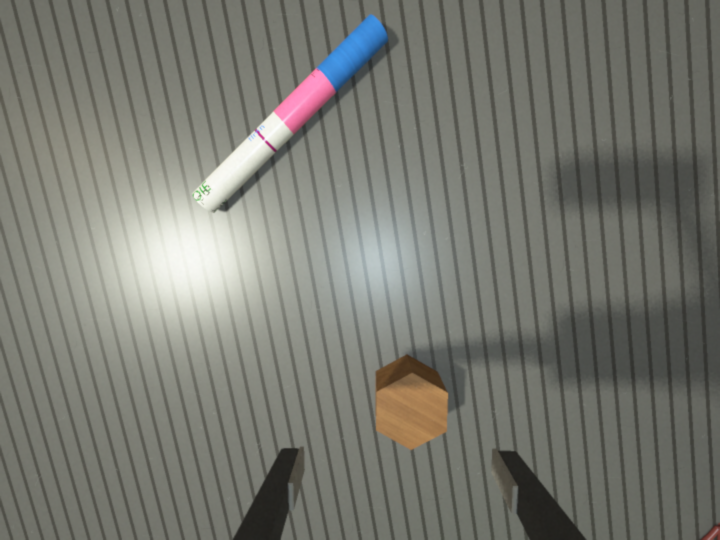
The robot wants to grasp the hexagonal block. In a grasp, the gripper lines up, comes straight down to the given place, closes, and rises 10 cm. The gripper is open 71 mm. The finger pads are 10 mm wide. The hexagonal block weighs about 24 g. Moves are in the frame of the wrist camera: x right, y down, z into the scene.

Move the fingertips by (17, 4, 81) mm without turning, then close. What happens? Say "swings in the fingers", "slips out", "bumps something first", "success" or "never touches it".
success

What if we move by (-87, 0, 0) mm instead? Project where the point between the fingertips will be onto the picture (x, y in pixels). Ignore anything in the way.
(169, 459)
